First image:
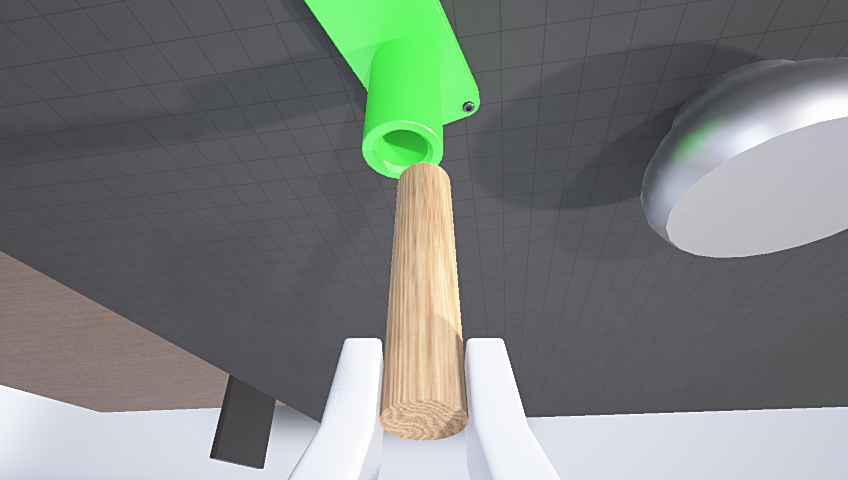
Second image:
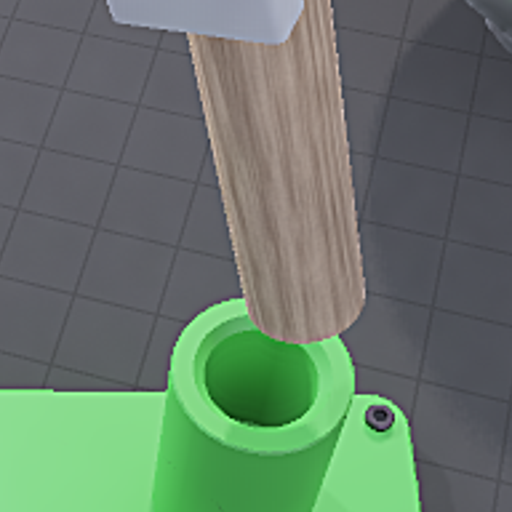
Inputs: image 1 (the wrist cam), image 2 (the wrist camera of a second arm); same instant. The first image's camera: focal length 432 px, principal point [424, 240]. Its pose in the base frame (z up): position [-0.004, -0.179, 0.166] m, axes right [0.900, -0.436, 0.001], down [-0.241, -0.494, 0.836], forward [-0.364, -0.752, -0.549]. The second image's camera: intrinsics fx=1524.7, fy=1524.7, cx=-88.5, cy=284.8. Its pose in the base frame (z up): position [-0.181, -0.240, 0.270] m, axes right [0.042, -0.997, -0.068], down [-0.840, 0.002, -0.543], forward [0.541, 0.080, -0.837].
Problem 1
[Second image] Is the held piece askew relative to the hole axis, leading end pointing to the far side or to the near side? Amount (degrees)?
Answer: Near side, 2°
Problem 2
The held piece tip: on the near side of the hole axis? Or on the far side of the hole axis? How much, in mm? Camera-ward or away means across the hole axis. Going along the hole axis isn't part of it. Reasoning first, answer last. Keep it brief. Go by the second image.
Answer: The second image: leading end at [304, 296], hole at [262, 372]
The first image: leading end at [424, 184], hole at [402, 152]
Let g be the gap along the axis, d the offset away from the second image's camera, and s the offset to the right in the second image
s ≈ 3.2 mm
In the second image it looks 12.8 mm out along the axis: 0.51 g + 0.86 d - 0.01 s = 12.8
In the first image it looks 10.5 mm out along the axis: 0.71 g - 0.15 d + 0.69 s = 10.5
Solving: g = 13.2 mm, d = 7.1 mm
=> Far side, 7.1 mm
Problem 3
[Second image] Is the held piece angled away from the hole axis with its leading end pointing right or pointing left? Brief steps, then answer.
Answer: Leading end at [304, 296]
50 mm back along its center line: [265, 61]
If it were straight, that would be at [362, 84]
The difference has a component of 100.8 px left
At about 8.0 px/mm, that's 100.8 / 8.0 = 12.6 mm
Its tail end leans asin(12.6 / 50) = 15° that way, so its leading end points right
=> Right
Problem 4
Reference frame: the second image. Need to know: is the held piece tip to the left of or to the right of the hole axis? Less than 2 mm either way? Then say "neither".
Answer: Right
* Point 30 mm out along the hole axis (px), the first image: [400, 221]
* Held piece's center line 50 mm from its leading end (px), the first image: [424, 296]
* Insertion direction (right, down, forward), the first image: [0.00, -0.84, 0.55]
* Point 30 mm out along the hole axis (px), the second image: [288, 268]
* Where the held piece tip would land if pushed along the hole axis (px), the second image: [292, 340]
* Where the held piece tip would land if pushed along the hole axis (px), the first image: [423, 156]
